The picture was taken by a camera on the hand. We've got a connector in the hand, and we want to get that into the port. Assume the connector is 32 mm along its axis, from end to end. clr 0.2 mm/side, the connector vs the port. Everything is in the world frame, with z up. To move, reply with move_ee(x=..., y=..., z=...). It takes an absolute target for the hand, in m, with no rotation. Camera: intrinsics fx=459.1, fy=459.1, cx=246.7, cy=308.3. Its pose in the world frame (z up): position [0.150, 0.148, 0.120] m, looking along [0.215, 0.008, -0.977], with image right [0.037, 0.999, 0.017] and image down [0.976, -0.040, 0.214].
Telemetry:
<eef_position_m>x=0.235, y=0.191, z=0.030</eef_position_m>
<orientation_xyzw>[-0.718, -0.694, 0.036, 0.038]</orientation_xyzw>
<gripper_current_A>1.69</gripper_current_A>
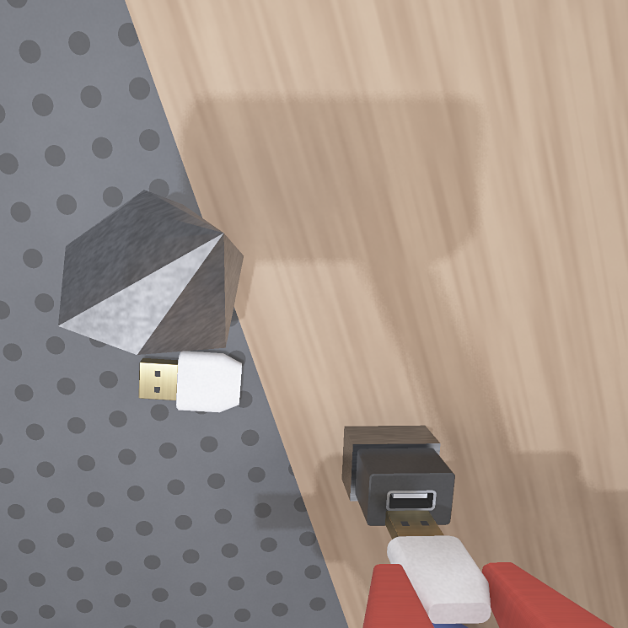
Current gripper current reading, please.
1.69 A
